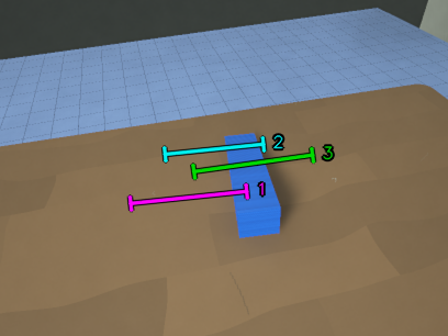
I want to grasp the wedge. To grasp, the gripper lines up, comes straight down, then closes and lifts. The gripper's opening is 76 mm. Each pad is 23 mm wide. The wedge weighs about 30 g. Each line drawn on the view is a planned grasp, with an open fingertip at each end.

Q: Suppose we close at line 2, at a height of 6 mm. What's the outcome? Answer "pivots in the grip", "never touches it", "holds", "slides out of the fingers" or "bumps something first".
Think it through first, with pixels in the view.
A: Open fingertips: [165, 154] and [263, 144]
Way in: clear.
The fingers overlap it by 3 mm from their tips.
They meet a corner or a slope.
That's too steep for friction to hold.
Answer: slides out of the fingers
